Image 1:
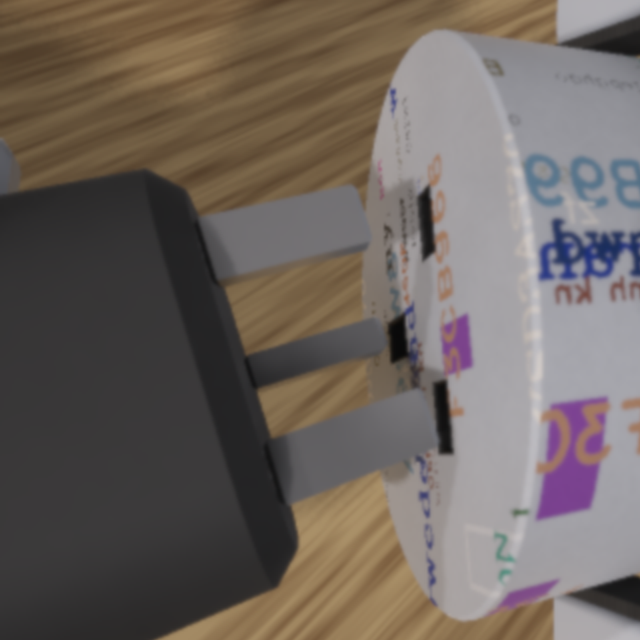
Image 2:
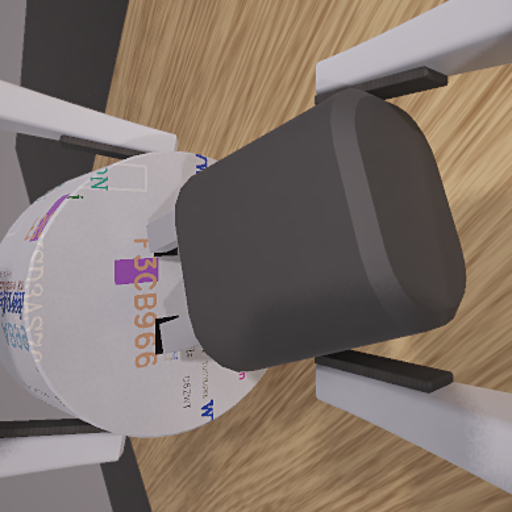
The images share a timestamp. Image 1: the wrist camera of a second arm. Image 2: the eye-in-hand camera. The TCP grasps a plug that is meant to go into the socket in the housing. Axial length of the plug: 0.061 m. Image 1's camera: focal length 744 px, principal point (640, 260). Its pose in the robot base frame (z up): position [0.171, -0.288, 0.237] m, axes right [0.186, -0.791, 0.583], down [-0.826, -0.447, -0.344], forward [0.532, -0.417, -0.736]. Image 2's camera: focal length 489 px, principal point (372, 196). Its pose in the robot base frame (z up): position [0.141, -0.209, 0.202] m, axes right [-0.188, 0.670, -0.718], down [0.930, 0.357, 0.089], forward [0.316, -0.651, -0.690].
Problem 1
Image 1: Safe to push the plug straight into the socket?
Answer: Not yet. Tilt the plug's back end 14° up in the image and 6° closer to the camera, pivoting on its tip. Move the plug 0.6 mm down in the image and 3.8 mm farther from the camera. Then push it straight in.
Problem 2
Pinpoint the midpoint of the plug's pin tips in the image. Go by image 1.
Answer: (387, 327)
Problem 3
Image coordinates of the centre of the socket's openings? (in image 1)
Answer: (412, 330)
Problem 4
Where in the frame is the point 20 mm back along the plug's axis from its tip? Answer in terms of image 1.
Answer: (193, 386)
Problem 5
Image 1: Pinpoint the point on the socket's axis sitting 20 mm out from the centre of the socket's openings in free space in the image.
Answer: (225, 343)
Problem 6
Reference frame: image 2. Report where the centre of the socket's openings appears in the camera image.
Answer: (204, 282)
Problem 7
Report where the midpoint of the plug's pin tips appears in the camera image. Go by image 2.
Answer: (198, 284)
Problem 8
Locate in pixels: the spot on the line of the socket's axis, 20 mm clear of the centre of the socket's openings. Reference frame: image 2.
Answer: (252, 282)
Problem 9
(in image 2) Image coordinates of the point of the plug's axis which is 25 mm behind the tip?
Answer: (272, 255)
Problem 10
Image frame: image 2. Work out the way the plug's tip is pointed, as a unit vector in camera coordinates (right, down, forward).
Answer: [-0.80, 0.33, 0.50]
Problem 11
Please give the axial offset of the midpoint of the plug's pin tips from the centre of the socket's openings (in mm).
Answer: 3.8
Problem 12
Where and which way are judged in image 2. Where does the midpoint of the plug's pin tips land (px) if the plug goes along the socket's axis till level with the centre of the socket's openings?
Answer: (189, 284)
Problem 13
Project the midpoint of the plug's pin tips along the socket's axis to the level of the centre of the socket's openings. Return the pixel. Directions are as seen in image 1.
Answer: (420, 325)
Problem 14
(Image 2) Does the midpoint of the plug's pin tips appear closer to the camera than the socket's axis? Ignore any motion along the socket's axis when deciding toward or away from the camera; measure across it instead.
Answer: yes
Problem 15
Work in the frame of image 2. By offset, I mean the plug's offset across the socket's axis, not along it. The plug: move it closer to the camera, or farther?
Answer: Farther
